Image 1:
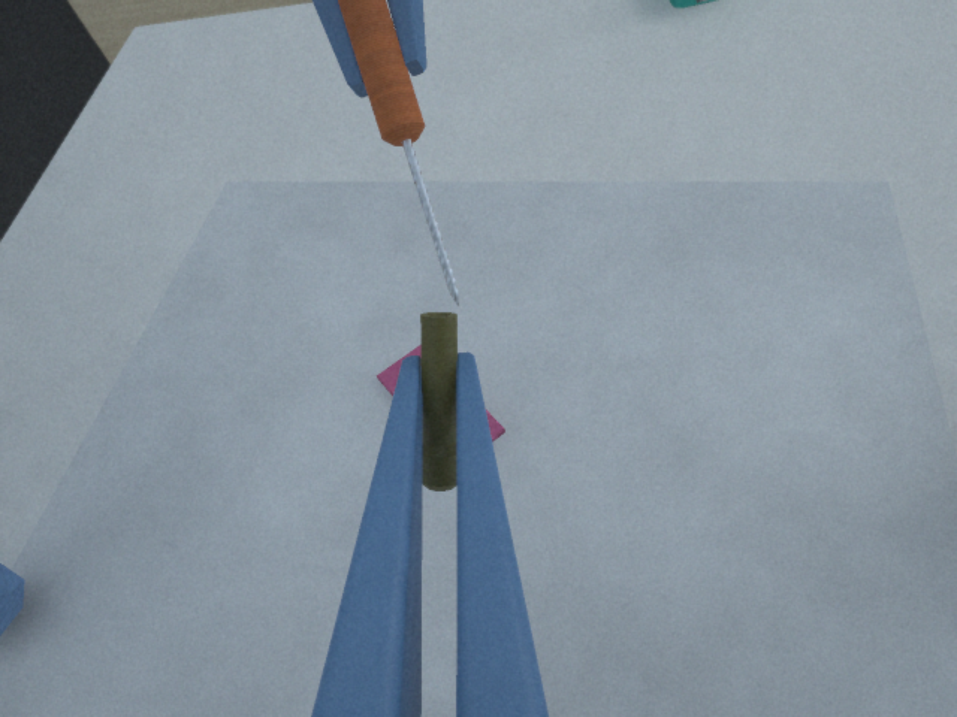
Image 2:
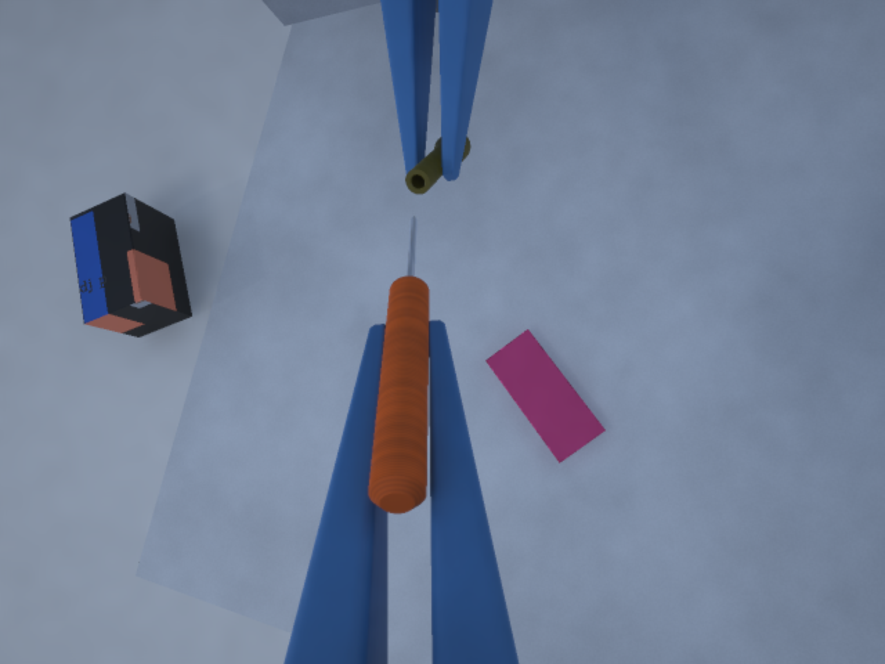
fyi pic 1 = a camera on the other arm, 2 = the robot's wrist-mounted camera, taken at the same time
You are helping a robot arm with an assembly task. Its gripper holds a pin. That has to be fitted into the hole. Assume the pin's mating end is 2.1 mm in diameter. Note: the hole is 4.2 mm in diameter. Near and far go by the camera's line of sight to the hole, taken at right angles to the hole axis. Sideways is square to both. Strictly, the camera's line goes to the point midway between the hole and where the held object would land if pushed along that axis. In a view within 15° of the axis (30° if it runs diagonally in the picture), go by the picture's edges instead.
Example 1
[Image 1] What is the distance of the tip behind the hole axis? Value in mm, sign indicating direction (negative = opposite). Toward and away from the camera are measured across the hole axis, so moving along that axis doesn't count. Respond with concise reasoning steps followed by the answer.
Image 1: tip at (458, 305), hole at (438, 314)
Image 2: tip at (414, 215), hole at (417, 182)
Let g be the gap along the axis, d the offset away from image 1's camera, and s the offset to the right in image 1
s ≈ 4.2 mm
In image 1 it looks 1.9 mm out along the axis: 0.99 g + 0.15 d = 1.9
In image 2 it looks 6.4 mm across the axis (down is positive): 0.88 d - 0.48 s = 6.4
Solving: g = 0.5 mm, d = 9.6 mm
Answer: +9.6
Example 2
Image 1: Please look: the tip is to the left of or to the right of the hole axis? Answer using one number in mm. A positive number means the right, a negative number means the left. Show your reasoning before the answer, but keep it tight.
Tip at (458, 305), hole at (438, 314)
Gap along the axis ≈ 0.5 mm
Pushed straight in, it lands at (458, 308)
Its miss has a component of 19.5 px to the right
Scale that way ≈ 4.69 px/mm
Offset = 19.5 / 4.69 = 4.2 mm
Answer: +4.2
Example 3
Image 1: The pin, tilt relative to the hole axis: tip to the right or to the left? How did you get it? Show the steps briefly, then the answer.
Tip at (458, 305)
50 mm back along its center line: (388, 85)
If it were straight, that would be at (457, 62)
The difference has a component of 70.3 px to the left
At about 4.77 px/mm, that's 70.3 / 4.77 = 14.7 mm
Its rear end leans asin(14.7 / 50) = 17° that way, so its tip points to the right
Answer: right
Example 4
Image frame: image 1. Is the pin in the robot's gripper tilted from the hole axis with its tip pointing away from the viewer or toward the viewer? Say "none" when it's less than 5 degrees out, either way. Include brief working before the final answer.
If it were straight, the pin would be seen about 82° from end-on
It's seen about 92° from end-on
Its rear end leans 92 - 82 = 10° away from the viewer, so its tip points toward the viewer
Answer: toward
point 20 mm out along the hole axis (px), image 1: (437, 215)
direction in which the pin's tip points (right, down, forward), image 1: [0.30, 0.95, 0.05]
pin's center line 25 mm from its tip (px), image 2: (411, 260)
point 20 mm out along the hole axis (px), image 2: (390, 208)
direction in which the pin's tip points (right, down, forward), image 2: [-0.01, -0.63, 0.77]
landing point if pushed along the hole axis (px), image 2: (414, 215)
